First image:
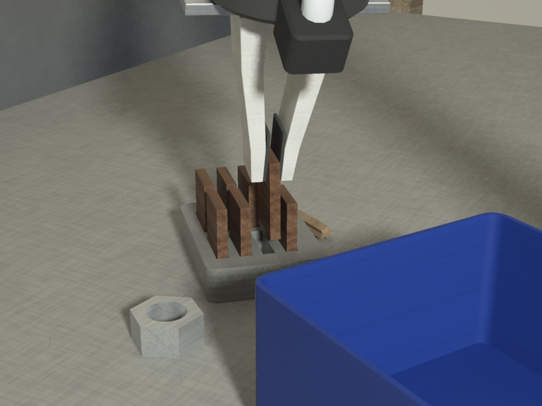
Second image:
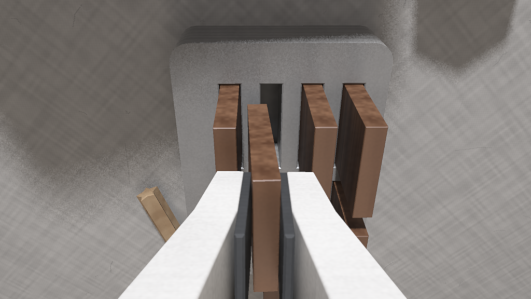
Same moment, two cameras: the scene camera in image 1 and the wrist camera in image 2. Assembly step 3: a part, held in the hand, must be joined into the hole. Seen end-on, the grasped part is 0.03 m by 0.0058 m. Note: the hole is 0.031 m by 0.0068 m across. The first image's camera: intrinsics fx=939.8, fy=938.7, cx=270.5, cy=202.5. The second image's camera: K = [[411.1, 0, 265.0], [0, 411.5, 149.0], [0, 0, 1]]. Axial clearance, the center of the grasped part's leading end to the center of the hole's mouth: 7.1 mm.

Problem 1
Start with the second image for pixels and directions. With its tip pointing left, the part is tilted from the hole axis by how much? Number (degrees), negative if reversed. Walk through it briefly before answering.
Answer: Tip at x=257, y=148
30 mm back along its center line: x=262, y=199
If it were straight, that would be at x=258, y=208
The difference has a component of 4.5 px right
At about 3.91 px/mm, that's 4.5 / 3.91 = 1.2 mm
Its rear end leans asin(1.2 / 30) = 2° that way, so its tip points left
Answer: 2
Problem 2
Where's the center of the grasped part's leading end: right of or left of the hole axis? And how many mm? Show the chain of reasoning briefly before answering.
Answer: Tip at x=257, y=148, hole at x=270, y=128
Gap along the axis ≈ 7.1 mm
Pushed straight in, it lands at x=257, y=137
Its miss has a component of 14.2 px left
Scale that way ≈ 3.01 px/mm
Offset = 14.2 / 3.01 = 4.7 mm
Answer: Left, 4.7 mm
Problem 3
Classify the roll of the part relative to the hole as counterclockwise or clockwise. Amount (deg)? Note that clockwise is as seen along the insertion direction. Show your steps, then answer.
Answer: Across its tip, its midline runs from x=248, y=148 to x=266, y=148
Matched to the hole, that would run from x=248, y=148 to x=266, y=148
So it's rolled about 0°
Answer: 0°
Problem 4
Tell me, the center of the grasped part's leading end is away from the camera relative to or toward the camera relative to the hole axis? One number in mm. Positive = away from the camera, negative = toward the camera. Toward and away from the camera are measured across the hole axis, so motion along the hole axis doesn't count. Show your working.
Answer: The second image: tip at x=257, y=148, hole at x=270, y=128
The first image: tip at x=269, y=227, hole at x=262, y=242
Let g be the gap along the axis, d the offset away from the second image's camera, and s the offset to the right in the second image
s ≈ -4.7 mm
In the second image it looks 6.1 mm out along the axis: 0.47 g + 0.88 d + 0.03 s = 6.1
In the first image it looks 8.3 mm out along the axis: 0.91 g + 0.39 d - 0.11 s = 8.3
Solving: g = 7.1 mm, d = 3.3 mm
Answer: 3.3
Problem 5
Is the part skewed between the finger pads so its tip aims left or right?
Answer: Left
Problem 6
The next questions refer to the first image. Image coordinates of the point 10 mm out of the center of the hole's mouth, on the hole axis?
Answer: x=262, y=225
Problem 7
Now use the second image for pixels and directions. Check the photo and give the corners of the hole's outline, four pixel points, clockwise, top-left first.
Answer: x=260, y=84, x=282, y=84, x=279, y=167, x=260, y=167
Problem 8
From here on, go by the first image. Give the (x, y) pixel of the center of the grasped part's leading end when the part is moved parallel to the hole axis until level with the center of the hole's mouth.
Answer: x=269, y=238
